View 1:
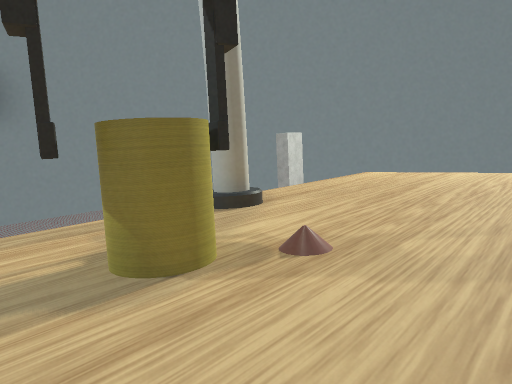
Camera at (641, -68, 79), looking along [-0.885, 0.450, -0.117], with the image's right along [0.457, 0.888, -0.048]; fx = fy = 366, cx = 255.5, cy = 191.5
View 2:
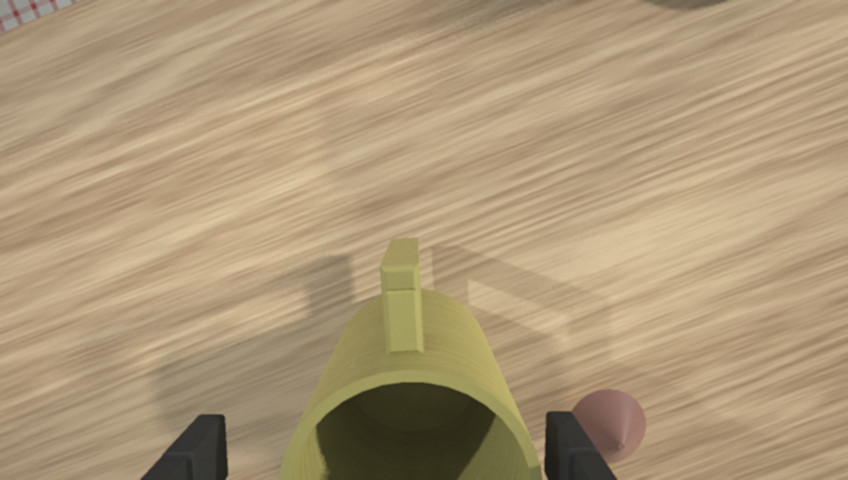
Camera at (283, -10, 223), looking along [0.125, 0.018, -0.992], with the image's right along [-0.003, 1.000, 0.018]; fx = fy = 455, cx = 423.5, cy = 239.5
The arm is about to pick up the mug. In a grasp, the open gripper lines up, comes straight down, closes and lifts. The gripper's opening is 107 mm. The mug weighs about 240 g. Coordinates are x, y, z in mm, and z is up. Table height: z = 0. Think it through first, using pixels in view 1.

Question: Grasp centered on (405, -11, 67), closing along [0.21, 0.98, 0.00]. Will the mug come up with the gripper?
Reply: Open fingertips: (77, 176) and (248, 166)
Their height above the table: 67 mm
Way in: clear.
The fingers overlap it by 34 mm from their tips.
They meet a corner or a slope.
That's too steep for friction to hold.
Answer: No
